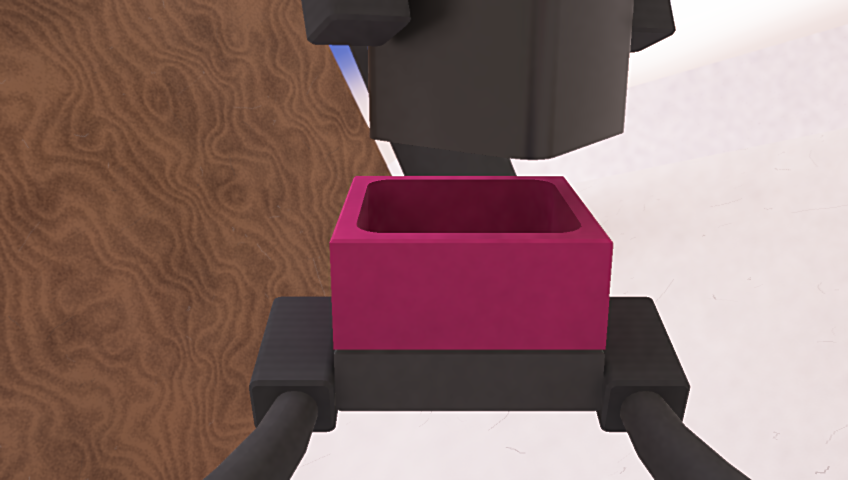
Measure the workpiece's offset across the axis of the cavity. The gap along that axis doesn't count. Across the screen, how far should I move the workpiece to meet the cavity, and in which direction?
4.6 mm to the left
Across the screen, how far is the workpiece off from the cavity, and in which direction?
4.6 mm to the right
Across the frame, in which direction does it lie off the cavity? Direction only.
right
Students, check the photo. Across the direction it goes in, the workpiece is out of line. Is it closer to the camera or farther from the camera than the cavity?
Farther
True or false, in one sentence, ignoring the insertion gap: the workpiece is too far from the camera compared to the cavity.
True, it is too far from the camera.
